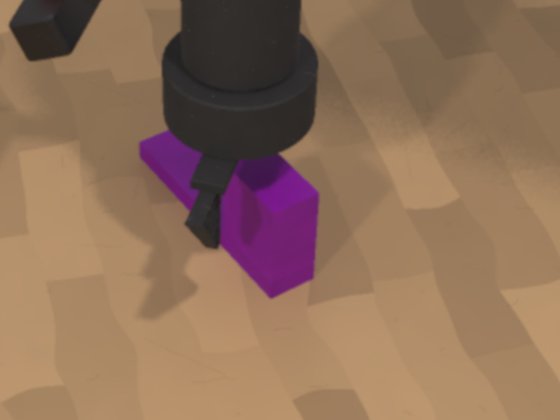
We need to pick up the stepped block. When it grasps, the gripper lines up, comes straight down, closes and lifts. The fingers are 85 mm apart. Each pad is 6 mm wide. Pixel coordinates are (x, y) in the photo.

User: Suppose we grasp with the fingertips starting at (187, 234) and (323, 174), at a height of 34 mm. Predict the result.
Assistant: It's held firmly, and lifts cleanly.
